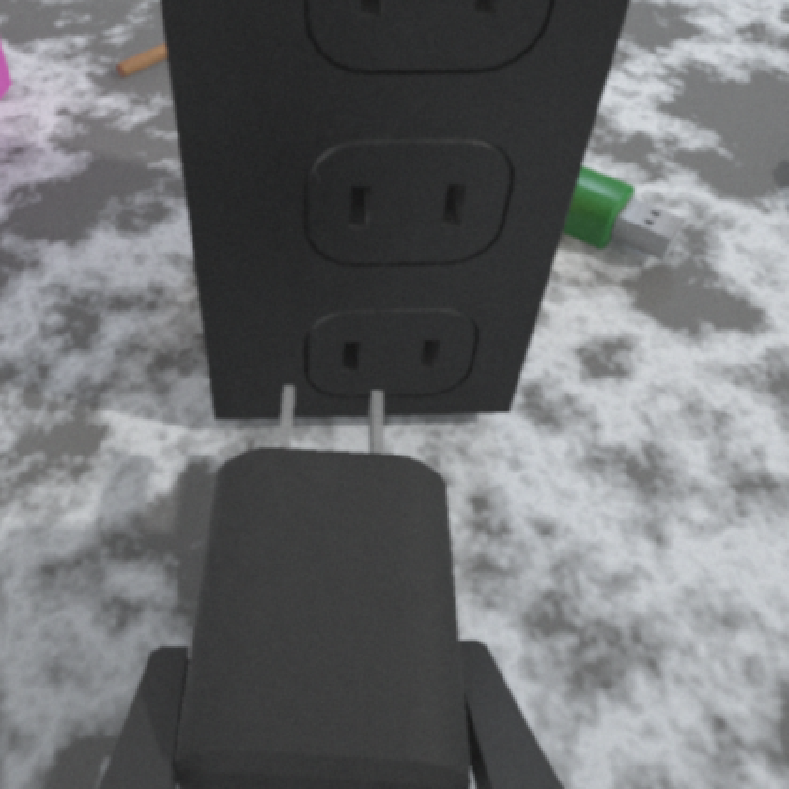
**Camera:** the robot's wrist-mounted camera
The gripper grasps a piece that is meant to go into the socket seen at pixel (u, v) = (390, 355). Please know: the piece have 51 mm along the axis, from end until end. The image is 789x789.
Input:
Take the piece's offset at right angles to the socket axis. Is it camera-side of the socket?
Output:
Yes.
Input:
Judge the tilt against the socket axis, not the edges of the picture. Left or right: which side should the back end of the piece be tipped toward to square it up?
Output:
Right
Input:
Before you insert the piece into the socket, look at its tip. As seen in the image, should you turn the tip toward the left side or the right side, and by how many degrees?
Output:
The left side, 4 degrees
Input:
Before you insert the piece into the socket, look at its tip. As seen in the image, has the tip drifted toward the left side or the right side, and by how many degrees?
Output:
The right side, 4 degrees
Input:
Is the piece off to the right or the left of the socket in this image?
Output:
The left
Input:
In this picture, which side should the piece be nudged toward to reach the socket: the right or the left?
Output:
It should be nudged toward the right.
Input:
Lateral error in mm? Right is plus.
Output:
-9.5 mm
